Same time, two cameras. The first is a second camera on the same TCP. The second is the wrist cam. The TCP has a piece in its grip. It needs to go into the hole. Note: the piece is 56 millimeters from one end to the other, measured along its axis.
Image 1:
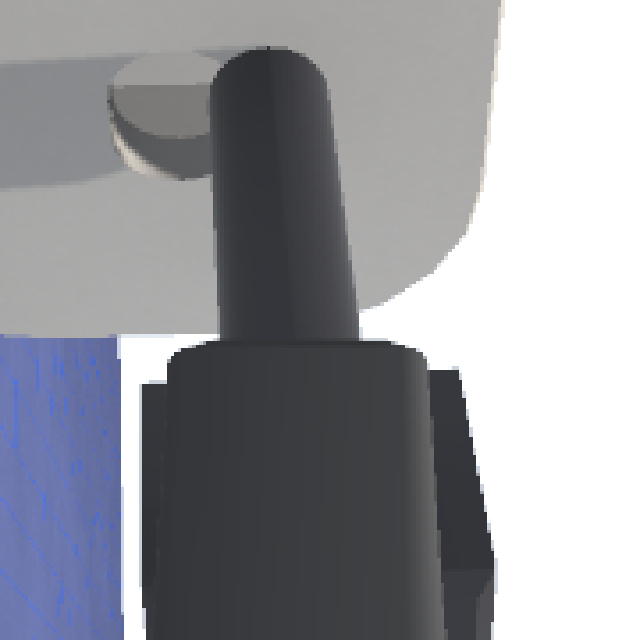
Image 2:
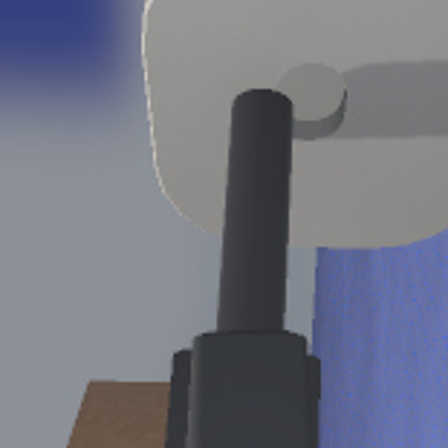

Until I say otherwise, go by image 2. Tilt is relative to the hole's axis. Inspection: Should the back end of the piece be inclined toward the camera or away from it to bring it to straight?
The back end should be inclined 15° toward the camera.
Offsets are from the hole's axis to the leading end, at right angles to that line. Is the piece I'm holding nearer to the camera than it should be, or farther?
It's farther than it should be.
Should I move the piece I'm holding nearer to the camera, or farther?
I should move it nearer.
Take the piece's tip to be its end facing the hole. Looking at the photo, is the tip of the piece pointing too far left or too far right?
It's pointing too far right.
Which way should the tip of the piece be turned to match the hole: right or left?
Left
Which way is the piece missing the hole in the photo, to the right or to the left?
It's missing it to the left.
